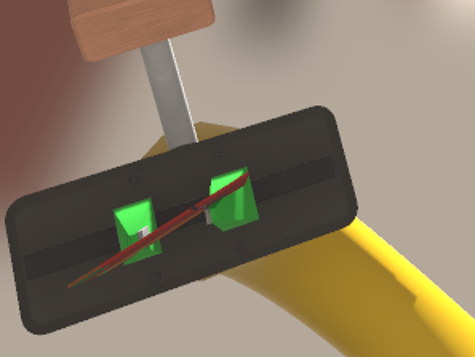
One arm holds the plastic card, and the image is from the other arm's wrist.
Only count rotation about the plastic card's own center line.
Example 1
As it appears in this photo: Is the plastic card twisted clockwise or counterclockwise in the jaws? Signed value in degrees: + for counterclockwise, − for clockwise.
15
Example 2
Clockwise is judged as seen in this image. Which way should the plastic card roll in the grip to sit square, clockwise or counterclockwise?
Clockwise
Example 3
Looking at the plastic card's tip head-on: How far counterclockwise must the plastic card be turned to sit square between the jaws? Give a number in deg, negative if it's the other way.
-15
